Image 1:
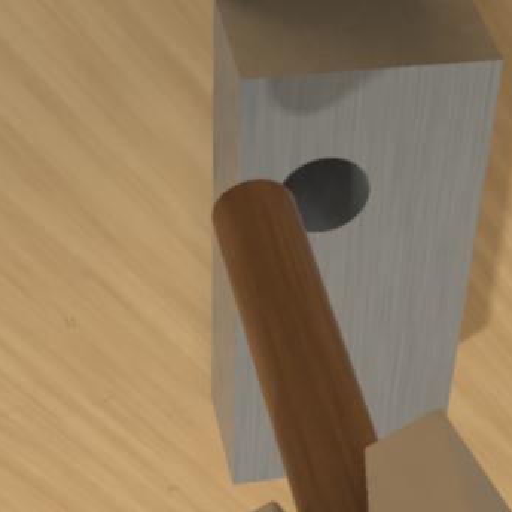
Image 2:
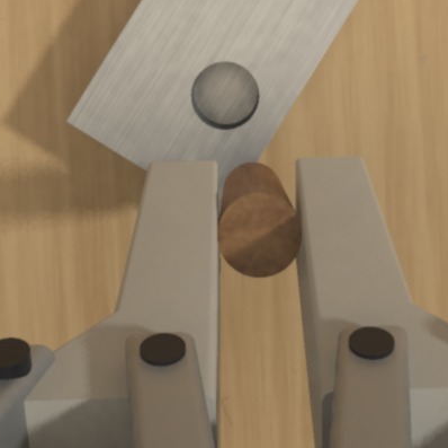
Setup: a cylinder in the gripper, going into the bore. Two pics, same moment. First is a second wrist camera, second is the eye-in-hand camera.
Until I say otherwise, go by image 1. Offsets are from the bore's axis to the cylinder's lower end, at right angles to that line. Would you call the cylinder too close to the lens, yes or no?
Yes

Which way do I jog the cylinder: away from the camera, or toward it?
away

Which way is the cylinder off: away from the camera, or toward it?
toward

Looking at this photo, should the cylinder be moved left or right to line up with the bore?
It should be moved right.

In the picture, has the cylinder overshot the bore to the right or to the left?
It has overshot to the left.

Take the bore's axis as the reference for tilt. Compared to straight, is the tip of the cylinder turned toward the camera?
Yes
